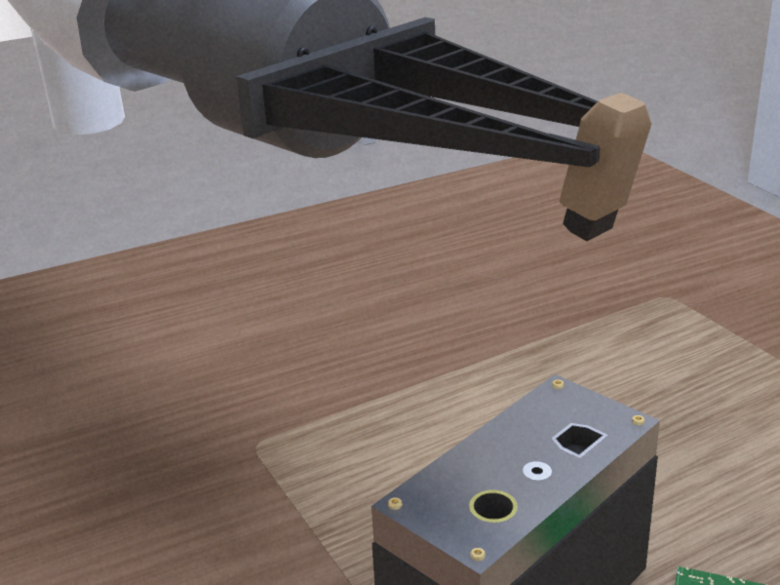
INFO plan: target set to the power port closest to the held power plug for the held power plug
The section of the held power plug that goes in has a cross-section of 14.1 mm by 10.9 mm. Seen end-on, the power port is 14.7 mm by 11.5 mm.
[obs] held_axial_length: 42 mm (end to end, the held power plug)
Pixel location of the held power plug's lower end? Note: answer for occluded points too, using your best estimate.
[585, 227]

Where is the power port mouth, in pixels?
[577, 438]

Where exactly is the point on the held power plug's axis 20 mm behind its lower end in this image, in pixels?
[602, 170]

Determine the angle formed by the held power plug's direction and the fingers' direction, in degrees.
101

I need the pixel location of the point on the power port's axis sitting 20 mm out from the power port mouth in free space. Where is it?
[580, 391]

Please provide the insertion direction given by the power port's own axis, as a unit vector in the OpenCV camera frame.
[0.05, 0.87, 0.49]

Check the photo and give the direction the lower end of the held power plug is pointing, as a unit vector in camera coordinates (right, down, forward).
[-0.14, 0.81, 0.56]

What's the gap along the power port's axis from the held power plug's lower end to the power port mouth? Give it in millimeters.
81.3 mm

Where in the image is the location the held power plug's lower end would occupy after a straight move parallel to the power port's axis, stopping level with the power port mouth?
[573, 437]

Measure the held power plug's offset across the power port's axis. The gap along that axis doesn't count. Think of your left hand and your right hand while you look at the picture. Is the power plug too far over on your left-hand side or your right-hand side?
It's too far over on the left-hand side.

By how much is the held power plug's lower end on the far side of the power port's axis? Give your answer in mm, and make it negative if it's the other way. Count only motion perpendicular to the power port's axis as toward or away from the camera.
0.6

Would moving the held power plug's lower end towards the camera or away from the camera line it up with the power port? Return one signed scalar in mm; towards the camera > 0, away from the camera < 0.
0.6

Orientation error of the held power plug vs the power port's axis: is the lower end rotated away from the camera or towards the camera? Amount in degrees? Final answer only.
3° away

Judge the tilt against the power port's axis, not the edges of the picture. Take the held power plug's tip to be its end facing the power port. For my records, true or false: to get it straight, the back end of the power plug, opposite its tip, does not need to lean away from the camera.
False
